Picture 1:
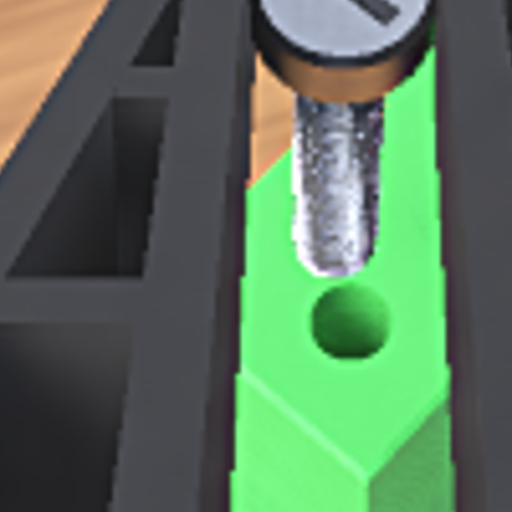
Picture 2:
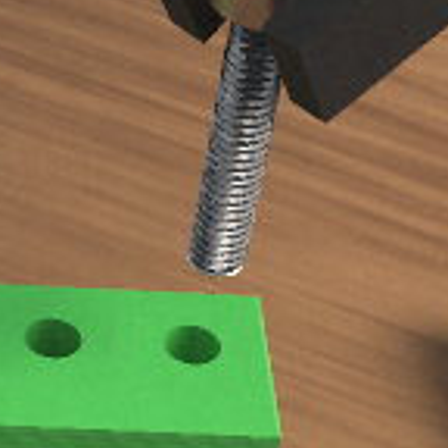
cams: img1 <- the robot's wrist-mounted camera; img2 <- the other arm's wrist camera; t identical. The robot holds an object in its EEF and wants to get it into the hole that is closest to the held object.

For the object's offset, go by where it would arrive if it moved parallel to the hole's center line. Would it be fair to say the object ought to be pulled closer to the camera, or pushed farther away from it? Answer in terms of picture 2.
pushed
